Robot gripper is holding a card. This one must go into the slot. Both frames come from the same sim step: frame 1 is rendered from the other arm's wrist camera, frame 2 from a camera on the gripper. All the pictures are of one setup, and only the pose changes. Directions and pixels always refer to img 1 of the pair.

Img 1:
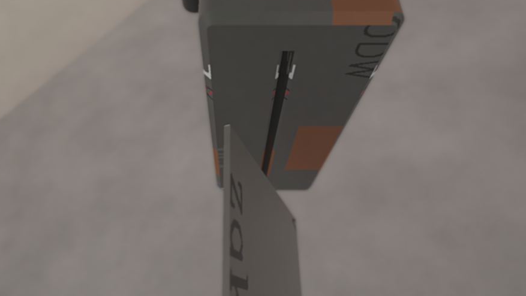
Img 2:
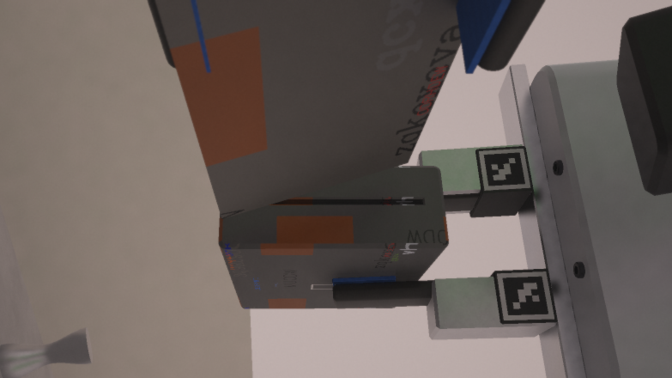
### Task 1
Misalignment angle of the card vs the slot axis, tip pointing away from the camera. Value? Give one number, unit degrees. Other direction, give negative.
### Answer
0.0

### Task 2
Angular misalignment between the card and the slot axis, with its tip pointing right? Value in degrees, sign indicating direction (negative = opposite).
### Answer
0.0

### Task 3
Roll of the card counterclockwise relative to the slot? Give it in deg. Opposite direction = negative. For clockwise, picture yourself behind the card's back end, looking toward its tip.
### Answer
18.2

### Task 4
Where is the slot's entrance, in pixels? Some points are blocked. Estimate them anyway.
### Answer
(270, 141)

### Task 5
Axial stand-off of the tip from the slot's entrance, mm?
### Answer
8.0 mm

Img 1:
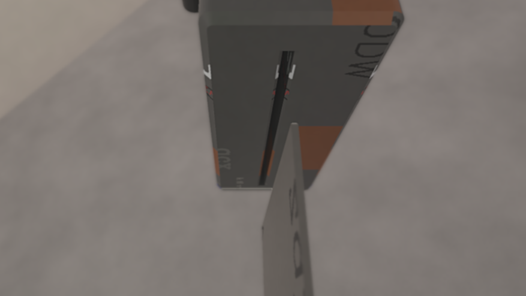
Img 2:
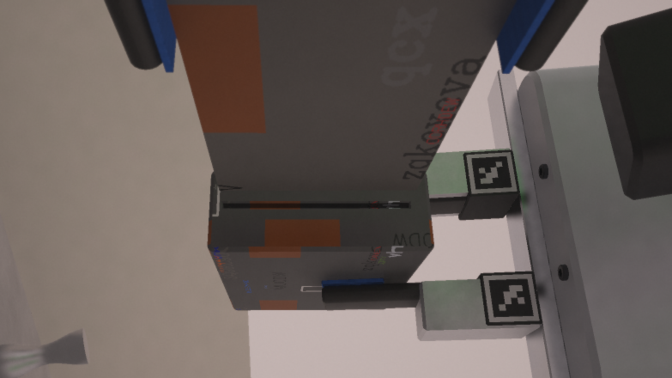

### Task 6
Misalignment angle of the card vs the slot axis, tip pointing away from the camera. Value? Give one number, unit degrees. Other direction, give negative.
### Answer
0.0

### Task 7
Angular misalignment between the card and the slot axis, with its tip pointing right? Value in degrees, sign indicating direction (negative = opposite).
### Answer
0.0

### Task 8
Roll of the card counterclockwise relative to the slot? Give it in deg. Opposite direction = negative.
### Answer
0.0

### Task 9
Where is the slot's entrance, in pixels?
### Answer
(270, 141)

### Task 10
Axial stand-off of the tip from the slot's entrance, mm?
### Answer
10.6 mm

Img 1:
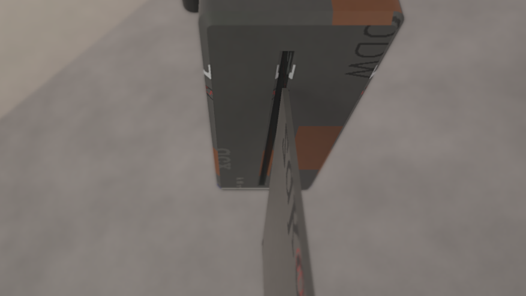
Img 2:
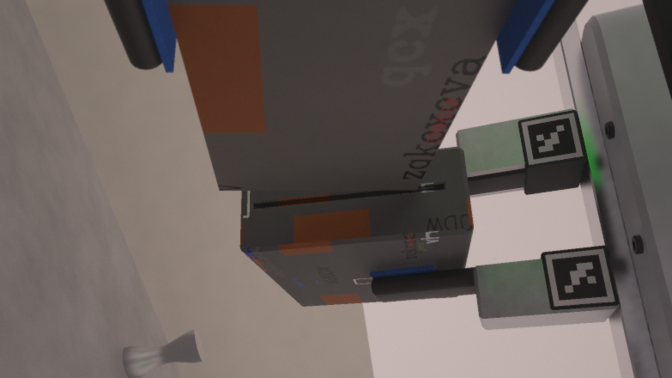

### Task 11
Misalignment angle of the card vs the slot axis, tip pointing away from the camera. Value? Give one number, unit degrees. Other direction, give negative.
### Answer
14.4

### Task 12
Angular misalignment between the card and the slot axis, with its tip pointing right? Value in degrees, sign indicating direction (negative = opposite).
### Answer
-0.8

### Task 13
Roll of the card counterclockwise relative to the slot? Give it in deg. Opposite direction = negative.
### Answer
0.0

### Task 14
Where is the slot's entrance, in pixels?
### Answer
(270, 141)

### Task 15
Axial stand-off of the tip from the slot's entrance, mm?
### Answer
7.2 mm

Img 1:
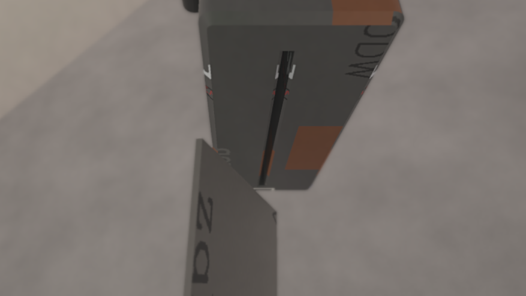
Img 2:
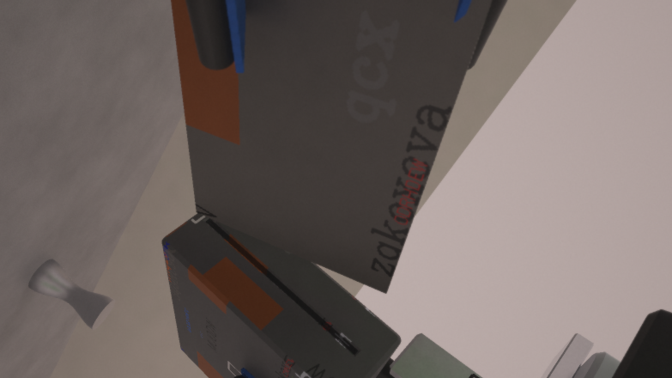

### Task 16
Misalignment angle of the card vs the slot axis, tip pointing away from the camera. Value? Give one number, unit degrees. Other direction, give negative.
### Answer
-5.6

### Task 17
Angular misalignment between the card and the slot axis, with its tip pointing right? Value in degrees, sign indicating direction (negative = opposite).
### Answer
2.7

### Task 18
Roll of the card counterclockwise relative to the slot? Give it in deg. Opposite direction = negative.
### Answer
16.4

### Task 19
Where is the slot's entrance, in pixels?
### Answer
(270, 141)

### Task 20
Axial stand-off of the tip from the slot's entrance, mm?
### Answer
8.8 mm

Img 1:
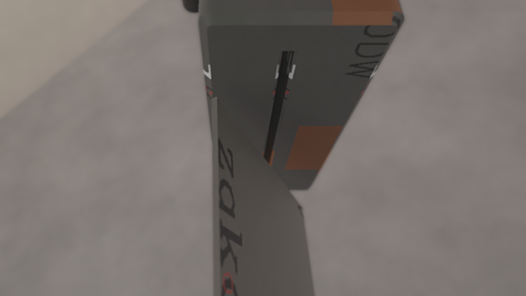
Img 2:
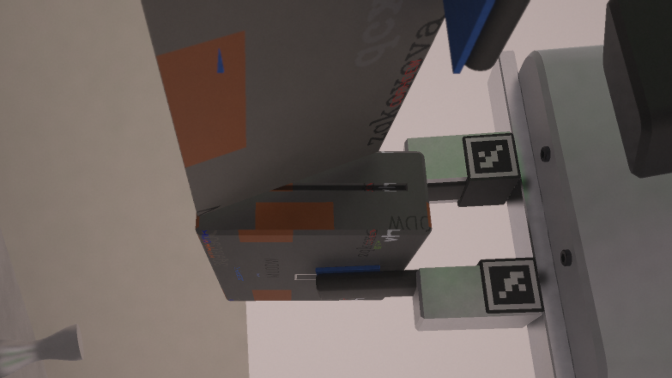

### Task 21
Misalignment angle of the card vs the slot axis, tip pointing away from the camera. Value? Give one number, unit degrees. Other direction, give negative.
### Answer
3.7

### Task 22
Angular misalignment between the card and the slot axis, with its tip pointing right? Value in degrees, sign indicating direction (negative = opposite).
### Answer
-2.6

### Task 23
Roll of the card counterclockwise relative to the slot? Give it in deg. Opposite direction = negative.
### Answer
22.8

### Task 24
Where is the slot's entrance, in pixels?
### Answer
(270, 141)

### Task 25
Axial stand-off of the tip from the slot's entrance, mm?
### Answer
3.4 mm
